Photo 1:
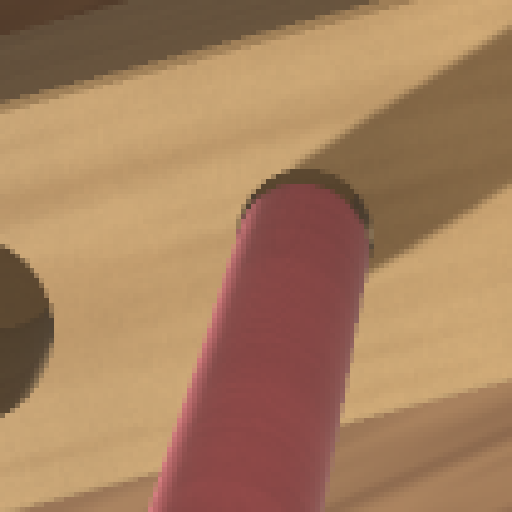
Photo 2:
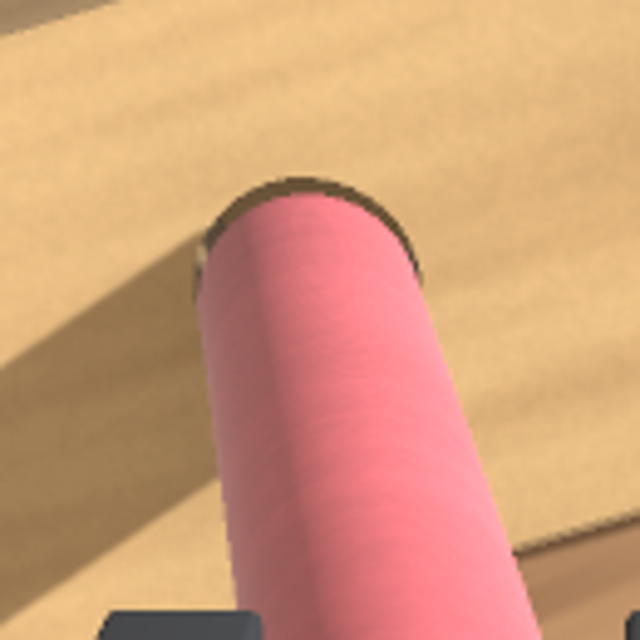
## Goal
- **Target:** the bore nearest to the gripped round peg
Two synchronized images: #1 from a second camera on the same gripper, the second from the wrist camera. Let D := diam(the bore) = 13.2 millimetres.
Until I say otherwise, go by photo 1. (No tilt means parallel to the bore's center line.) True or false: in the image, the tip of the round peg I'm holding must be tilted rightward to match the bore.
False
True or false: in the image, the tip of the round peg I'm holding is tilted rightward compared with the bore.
True
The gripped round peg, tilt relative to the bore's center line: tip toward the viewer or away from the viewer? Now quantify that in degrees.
2.4° toward
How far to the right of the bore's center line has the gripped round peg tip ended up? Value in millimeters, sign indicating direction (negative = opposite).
0
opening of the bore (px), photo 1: [305, 237]
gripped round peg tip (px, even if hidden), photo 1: [304, 244]
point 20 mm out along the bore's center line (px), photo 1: [303, 335]
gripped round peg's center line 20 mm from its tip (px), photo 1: [277, 352]
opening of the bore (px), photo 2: [308, 288]
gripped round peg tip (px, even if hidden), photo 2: [307, 298]
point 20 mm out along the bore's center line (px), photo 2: [292, 405]
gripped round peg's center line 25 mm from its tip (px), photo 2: [339, 431]
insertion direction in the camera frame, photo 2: [-0.08, -0.47, 0.88]
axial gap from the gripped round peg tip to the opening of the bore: 2 mm
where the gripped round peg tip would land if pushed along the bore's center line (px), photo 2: [309, 288]
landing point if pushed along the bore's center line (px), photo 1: [304, 236]
